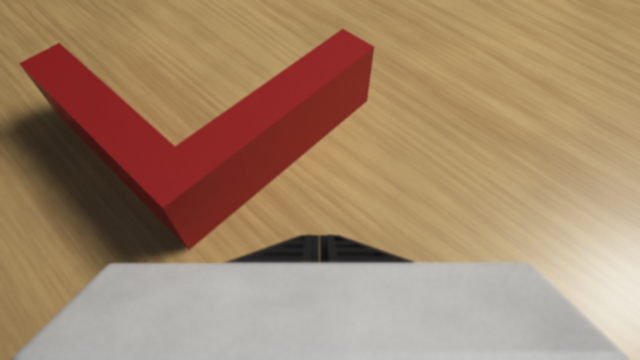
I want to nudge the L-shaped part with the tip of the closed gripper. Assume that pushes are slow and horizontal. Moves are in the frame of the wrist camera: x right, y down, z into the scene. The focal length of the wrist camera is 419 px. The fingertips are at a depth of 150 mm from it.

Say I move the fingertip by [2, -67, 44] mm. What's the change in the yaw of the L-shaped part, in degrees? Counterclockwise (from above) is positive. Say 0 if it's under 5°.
12
